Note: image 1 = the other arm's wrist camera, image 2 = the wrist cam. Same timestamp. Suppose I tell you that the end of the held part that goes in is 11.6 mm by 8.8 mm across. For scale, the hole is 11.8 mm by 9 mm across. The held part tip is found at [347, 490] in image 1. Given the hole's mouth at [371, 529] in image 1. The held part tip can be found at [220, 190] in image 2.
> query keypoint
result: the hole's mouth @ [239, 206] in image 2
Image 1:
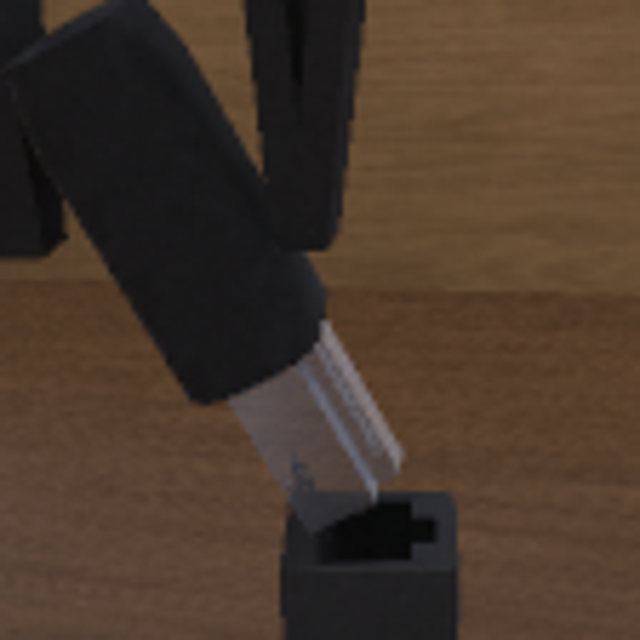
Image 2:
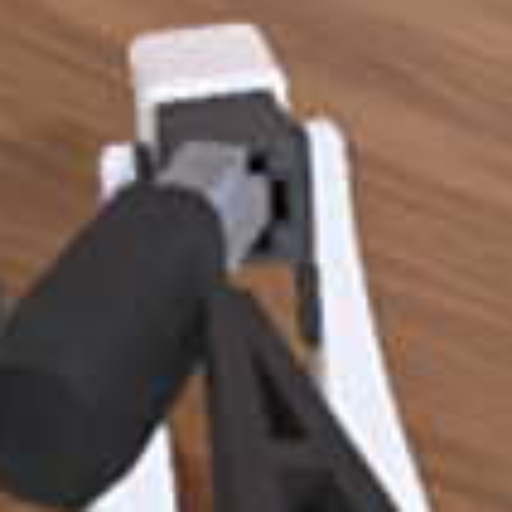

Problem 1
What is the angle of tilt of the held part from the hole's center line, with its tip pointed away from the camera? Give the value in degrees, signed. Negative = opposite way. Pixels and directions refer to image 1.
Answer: 0
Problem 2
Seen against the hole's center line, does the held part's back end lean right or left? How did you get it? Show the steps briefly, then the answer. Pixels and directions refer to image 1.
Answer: Tip at [347, 490]
30 mm back along its center line: [173, 198]
If it were straight, that would be at [342, 155]
The difference has a component of 170.4 px left
At about 12.25 px/mm, that's 170.4 / 12.25 = 13.9 mm
Its back end leans asin(13.9 / 30) = 28° that way, so its tip points right
=> left
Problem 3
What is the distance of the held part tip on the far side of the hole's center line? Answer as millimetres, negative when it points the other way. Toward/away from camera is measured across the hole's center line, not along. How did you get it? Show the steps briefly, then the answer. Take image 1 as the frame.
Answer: Image 1: tip at [347, 490], hole at [371, 529]
Image 2: tip at [220, 190], hole at [239, 206]
Let g be the gap along the axis, d the offset away from image 1's camera, and s the offset to the right in image 1
s ≈ -2.0 mm
In image 1 it looks 3.4 mm out along the axis: 0.9 g + 0.44 d = 3.4
In image 2 it looks -2.3 mm out along the axis: 0.45 g - 0.87 d + 0.18 s = -2.3
Solving: g = 2.1 mm, d = 3.3 mm
=> 3.3
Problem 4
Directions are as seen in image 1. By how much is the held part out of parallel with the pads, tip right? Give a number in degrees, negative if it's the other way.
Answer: 23
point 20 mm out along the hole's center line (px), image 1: [369, 310]
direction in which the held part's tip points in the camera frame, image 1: [0.46, 0.82, 0.33]
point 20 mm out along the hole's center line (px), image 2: [269, 294]
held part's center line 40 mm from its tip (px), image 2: [64, 399]
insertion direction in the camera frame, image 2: [-0.02, -0.38, 0.92]
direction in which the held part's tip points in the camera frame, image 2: [0.44, -0.42, 0.80]
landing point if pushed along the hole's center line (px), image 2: [217, 182]
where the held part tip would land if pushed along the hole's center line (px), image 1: [347, 513]
